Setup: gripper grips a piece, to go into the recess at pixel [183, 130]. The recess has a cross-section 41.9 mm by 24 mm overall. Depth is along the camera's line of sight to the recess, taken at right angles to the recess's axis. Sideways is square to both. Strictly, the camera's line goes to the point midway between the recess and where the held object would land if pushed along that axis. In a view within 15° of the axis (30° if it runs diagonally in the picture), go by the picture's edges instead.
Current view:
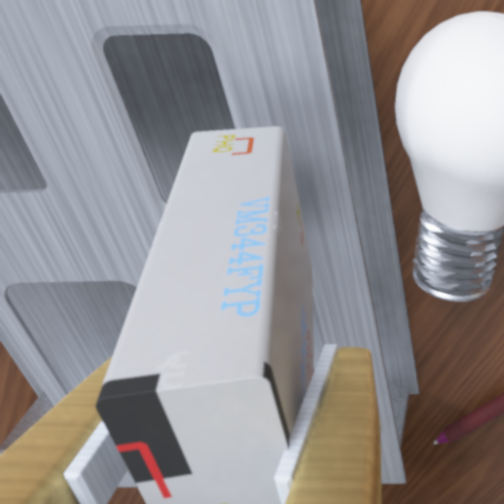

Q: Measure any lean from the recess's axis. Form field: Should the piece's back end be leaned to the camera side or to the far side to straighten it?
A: The back end should be leaned 10° to the far side.
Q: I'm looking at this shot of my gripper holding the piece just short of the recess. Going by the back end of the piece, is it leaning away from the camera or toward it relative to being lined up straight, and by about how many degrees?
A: Toward the camera, 10°
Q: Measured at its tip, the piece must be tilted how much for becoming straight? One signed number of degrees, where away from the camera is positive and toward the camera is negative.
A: -10°
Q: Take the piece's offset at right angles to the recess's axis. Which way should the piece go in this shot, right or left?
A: It should go left.
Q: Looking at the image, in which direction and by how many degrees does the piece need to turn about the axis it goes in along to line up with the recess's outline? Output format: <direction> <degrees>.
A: counterclockwise 2
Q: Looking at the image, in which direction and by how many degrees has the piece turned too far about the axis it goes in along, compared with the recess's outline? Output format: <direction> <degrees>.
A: clockwise 2
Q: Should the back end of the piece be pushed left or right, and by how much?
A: Left, 9°
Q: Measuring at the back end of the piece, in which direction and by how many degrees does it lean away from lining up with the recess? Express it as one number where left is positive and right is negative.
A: -9°
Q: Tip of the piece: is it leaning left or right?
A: Left.
